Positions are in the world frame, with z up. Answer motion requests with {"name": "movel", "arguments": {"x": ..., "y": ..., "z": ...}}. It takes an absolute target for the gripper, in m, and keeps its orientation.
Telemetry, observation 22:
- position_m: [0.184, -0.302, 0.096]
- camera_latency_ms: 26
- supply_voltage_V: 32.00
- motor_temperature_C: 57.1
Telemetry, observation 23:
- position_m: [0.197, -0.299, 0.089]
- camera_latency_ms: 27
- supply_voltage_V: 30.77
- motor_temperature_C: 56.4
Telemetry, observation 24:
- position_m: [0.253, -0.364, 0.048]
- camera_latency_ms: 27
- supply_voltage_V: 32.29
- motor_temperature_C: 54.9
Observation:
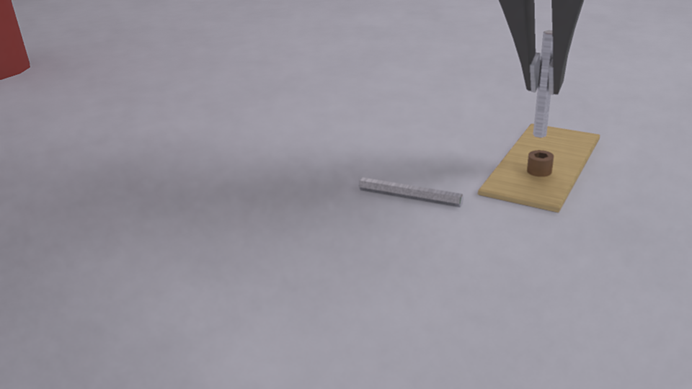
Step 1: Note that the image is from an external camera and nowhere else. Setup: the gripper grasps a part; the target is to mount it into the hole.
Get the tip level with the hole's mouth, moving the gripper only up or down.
{"name": "movel", "arguments": {"x": 0.253, "y": -0.364, "z": 0.039}}
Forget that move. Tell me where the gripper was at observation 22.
[0.184, -0.302, 0.096]
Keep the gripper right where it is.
{"name": "movel", "arguments": {"x": 0.253, "y": -0.364, "z": 0.048}}
